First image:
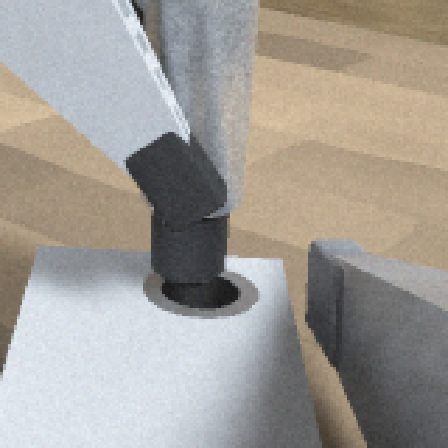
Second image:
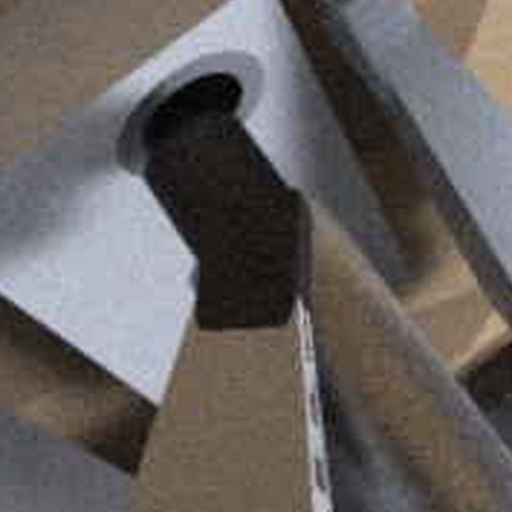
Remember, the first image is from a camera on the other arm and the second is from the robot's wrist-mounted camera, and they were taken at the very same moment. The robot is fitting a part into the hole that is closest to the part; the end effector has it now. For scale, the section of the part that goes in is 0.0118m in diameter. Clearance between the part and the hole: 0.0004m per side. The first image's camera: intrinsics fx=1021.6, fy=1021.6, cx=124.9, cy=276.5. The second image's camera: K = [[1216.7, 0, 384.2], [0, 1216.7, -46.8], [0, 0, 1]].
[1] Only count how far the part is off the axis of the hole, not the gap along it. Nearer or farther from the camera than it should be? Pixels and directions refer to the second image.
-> nearer

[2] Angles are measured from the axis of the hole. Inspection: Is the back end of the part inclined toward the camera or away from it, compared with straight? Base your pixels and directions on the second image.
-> The back end is inclined 5.4° away from the camera.

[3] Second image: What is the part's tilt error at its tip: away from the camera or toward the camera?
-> The tip is off by 5.4° toward the camera.

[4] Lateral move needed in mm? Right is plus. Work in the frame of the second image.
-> 2.2 mm
